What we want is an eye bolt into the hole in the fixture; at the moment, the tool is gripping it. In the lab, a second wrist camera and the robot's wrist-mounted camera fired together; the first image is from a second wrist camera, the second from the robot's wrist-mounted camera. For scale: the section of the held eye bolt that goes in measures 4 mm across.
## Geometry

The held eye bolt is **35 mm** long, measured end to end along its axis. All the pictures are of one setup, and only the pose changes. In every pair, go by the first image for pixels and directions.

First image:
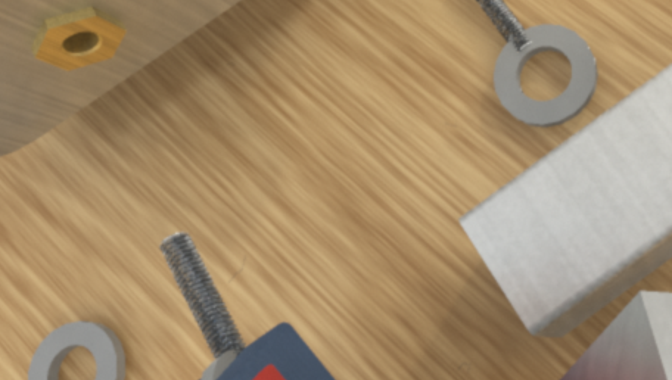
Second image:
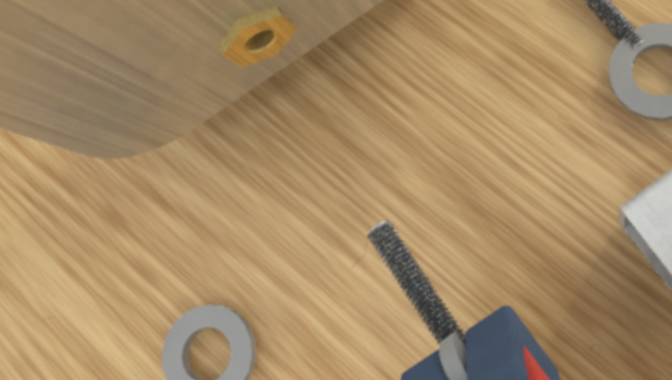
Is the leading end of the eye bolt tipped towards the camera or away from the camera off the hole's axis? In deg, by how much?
Away, 2°

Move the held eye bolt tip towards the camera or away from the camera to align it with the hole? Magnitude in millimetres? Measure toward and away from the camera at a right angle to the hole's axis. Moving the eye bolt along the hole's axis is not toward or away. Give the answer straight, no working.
Away, 1 mm
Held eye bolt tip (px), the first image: (174, 240)
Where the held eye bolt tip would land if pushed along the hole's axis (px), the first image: (85, 38)

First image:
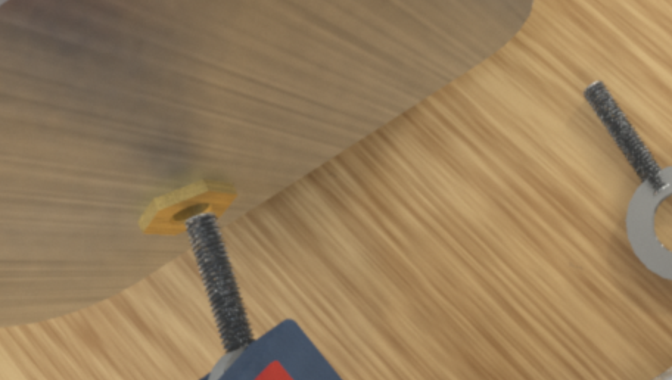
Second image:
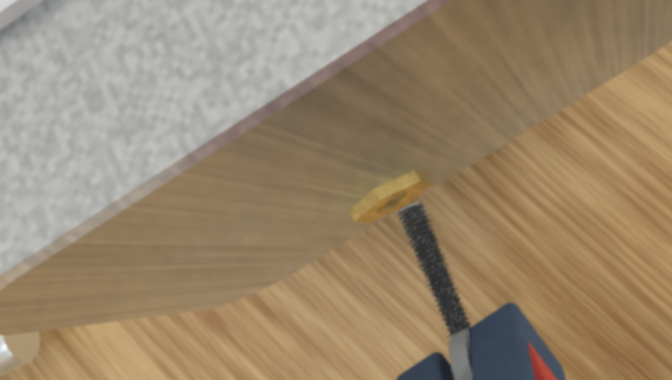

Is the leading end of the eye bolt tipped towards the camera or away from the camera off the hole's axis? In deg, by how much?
Towards, 5°

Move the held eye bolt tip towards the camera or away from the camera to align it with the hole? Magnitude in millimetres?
Away, 3 mm
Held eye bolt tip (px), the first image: (200, 218)
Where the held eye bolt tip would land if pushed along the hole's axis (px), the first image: (194, 204)

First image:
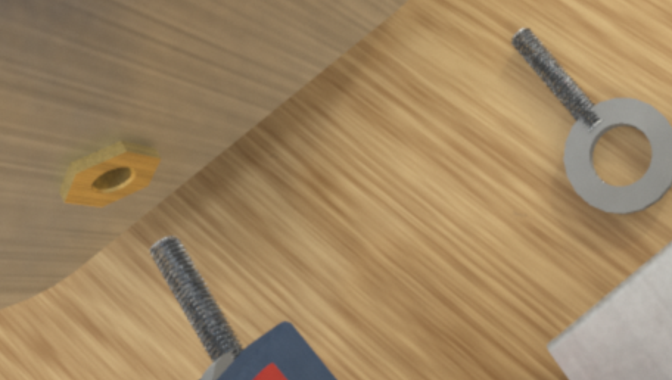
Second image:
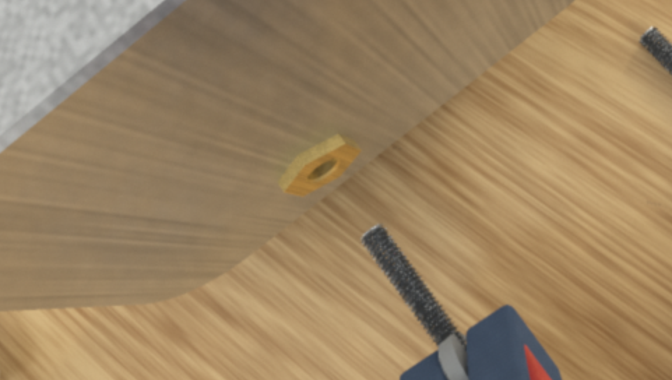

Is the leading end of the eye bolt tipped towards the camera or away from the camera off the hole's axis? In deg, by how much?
0°

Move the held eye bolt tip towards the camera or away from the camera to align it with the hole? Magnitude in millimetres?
Towards, 3 mm
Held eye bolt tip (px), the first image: (164, 244)
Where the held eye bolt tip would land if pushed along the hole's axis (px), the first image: (132, 183)

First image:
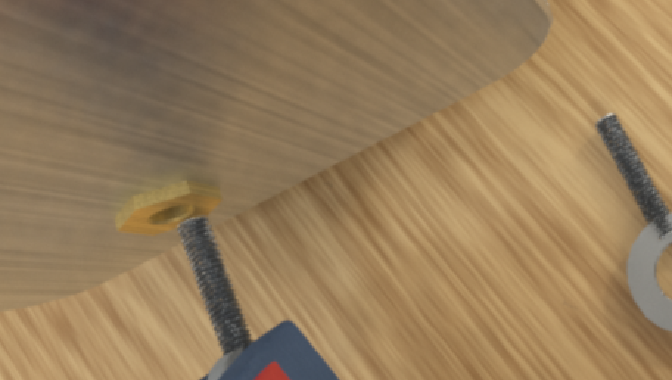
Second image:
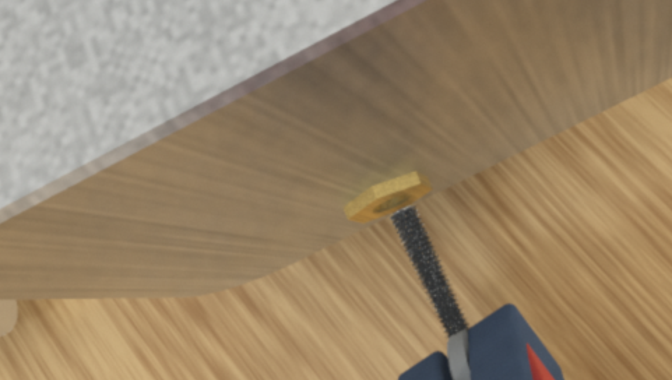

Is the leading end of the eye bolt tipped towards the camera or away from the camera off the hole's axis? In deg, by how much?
Towards, 3°

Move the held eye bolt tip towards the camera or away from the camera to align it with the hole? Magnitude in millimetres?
Towards, 3 mm
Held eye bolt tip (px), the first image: (192, 221)
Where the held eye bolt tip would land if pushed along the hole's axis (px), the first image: (190, 217)

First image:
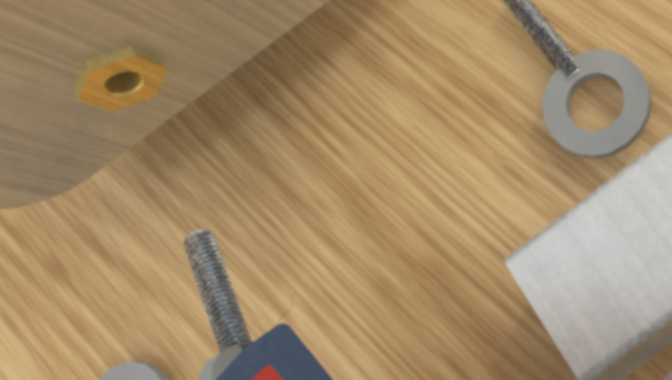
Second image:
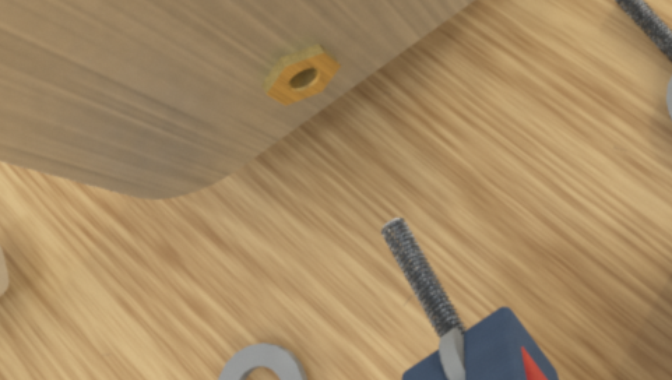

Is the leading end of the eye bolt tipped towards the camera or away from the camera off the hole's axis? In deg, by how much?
Away, 4°

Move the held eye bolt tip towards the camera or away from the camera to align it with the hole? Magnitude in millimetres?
Towards, 3 mm
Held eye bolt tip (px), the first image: (198, 237)
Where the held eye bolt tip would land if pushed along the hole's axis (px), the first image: (138, 91)
